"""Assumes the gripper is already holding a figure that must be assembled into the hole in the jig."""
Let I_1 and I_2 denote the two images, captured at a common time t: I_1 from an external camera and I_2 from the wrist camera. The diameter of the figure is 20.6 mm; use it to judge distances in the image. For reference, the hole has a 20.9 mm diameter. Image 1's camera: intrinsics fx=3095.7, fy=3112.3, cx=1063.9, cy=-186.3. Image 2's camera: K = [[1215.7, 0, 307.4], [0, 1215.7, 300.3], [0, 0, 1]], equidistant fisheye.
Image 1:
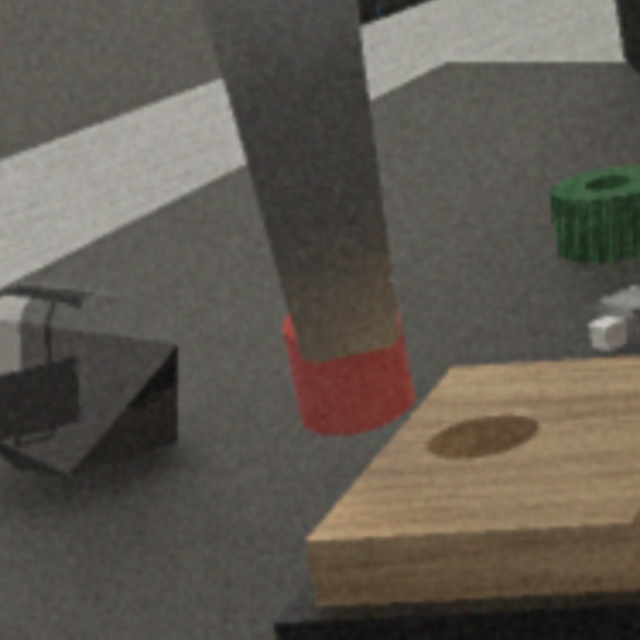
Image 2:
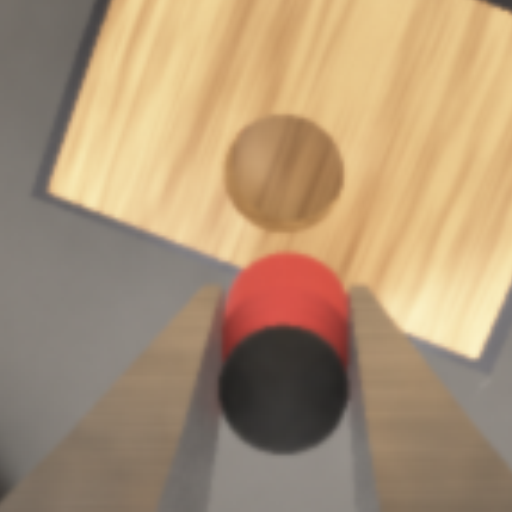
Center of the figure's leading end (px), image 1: (358, 410)
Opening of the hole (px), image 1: (482, 436)
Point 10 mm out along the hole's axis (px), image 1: (475, 385)
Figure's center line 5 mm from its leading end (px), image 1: (353, 385)
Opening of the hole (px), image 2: (283, 174)
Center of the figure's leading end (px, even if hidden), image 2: (287, 310)
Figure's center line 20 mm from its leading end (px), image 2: (285, 352)
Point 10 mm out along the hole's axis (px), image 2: (277, 185)
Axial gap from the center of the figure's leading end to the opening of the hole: 10 mm
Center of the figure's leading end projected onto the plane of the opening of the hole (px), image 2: (293, 293)
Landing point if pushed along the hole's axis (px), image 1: (366, 462)
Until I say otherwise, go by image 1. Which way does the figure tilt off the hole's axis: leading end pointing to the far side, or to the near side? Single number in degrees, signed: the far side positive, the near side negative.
5
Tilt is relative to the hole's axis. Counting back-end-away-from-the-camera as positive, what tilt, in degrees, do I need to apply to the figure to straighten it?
5 degrees
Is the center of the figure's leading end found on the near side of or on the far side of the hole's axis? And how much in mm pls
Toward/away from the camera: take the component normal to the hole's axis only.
1 mm to the near side
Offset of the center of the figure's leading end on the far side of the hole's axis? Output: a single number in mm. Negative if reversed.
-1
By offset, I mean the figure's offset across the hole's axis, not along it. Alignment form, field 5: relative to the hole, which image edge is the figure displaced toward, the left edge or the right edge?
Left edge
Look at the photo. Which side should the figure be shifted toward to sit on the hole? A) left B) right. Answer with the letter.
B
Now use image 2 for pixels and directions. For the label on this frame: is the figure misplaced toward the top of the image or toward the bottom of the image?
Bottom
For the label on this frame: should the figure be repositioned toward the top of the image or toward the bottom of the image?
Top
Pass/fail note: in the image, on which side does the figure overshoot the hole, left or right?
Right
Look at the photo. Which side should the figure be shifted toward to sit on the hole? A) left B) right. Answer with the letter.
A
